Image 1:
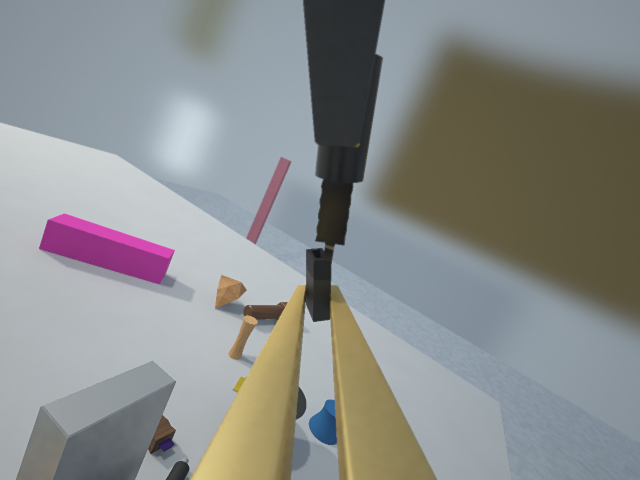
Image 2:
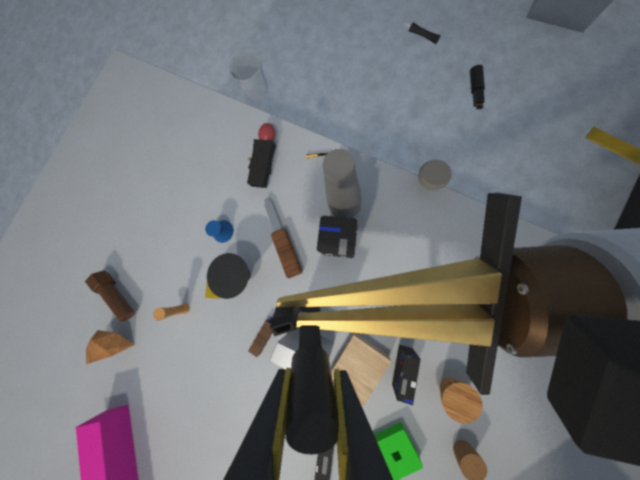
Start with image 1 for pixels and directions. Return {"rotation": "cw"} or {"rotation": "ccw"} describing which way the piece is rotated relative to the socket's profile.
{"rotation": "cw"}

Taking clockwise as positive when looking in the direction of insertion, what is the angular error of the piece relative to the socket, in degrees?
21°

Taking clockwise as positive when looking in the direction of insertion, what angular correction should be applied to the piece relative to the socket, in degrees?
-21°

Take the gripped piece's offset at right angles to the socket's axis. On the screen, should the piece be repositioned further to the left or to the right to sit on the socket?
It should be repositioned further to the left.

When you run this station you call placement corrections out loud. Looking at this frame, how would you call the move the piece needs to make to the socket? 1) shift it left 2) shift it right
1

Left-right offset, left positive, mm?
-3 mm

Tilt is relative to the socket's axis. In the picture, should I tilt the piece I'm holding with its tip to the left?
No

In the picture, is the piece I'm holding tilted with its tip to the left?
Yes

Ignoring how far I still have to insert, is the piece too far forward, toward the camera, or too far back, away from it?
It's too far forward.

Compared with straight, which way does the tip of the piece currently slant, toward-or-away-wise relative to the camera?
Away from the camera

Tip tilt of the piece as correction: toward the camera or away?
As correction, the tip should be tilted 3° toward the camera.

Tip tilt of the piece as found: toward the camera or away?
As found, the tip is tilted 3° away from the camera.
